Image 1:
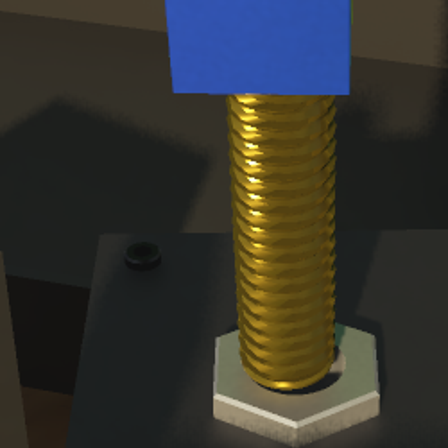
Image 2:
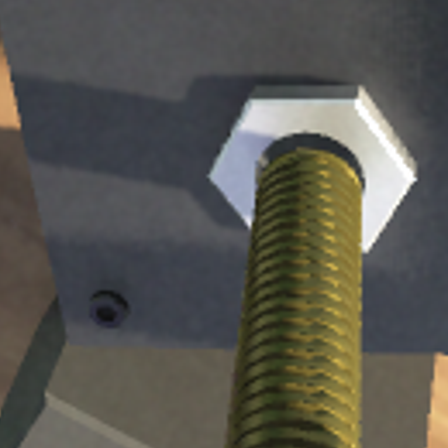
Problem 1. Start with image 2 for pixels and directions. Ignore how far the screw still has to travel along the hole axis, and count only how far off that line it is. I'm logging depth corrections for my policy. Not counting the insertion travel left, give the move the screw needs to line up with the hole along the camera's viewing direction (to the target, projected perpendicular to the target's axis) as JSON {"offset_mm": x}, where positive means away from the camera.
{"offset_mm": -1}

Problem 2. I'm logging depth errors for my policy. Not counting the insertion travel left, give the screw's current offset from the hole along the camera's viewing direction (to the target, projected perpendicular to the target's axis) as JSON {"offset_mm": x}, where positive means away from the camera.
{"offset_mm": 1}

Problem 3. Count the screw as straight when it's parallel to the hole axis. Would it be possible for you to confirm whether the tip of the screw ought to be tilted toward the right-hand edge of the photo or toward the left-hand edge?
It ought to be tilted toward the right-hand edge.

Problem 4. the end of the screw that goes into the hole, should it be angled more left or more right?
right
